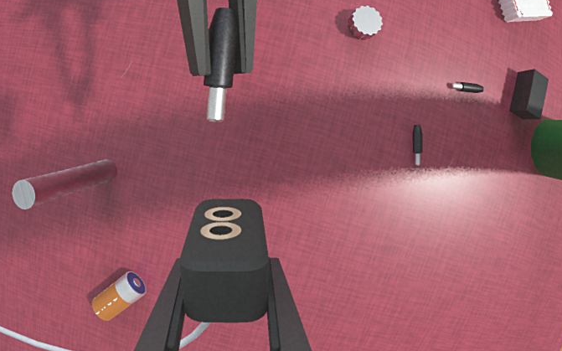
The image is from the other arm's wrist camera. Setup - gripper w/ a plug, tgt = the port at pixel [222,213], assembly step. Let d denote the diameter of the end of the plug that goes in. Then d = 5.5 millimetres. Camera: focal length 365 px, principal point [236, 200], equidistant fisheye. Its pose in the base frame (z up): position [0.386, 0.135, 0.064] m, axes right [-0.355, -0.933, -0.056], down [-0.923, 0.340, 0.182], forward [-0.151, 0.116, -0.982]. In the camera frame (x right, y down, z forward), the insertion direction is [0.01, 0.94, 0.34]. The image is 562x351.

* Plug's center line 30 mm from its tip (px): [223, 26]
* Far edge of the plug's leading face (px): [214, 121]
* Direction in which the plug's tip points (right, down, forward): [-0.08, 0.97, 0.21]
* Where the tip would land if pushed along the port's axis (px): [217, 199]
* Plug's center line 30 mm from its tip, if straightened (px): [212, 23]
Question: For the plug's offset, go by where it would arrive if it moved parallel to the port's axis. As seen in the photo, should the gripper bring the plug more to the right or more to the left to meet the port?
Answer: It should bring it more to the right.
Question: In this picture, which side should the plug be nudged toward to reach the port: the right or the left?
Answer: It should be nudged toward the right.
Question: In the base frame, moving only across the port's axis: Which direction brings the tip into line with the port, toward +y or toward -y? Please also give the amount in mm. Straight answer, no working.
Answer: -y, 2.1 mm
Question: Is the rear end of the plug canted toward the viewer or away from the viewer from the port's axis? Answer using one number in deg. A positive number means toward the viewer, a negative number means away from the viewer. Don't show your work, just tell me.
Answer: -7
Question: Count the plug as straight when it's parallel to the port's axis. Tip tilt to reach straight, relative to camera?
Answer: 7° away from the camera.
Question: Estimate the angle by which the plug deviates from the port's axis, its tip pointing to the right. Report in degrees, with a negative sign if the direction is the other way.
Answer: -6
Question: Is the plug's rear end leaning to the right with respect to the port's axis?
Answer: Yes
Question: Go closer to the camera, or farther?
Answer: Closer.
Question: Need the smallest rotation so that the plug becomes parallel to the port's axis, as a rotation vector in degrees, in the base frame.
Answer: [-4, -7, 5]
